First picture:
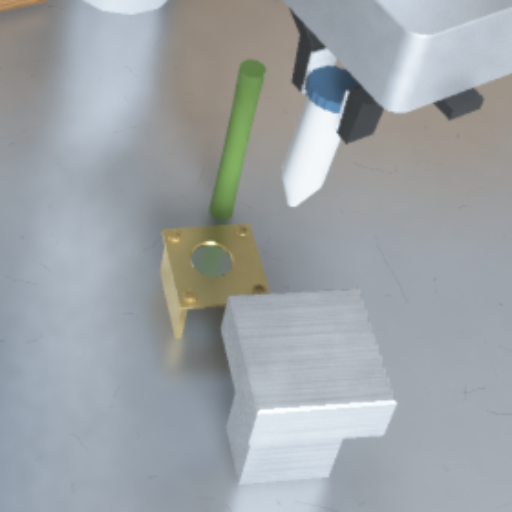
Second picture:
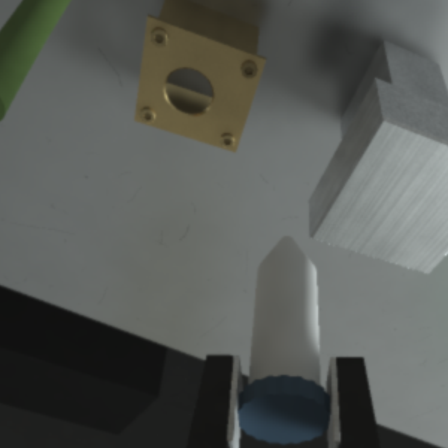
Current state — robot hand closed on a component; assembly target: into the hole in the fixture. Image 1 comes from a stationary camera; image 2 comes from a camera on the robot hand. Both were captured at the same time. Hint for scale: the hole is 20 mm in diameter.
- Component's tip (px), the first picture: (292, 202)
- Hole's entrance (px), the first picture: (211, 259)
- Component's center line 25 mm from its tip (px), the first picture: (307, 161)
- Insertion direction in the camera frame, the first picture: [-0.09, 0.72, 0.69]
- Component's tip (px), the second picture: (287, 241)
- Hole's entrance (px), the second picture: (188, 93)
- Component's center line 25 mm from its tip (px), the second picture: (286, 295)
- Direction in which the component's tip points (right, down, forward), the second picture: [0.04, -0.76, 0.65]
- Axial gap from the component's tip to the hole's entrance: 88 mm
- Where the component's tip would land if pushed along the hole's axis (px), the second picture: (289, 95)
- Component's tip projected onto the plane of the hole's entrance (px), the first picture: (258, 325)
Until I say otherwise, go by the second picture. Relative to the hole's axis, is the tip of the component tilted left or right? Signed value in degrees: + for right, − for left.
+1
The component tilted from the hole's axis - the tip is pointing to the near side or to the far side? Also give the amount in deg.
5° to the far side
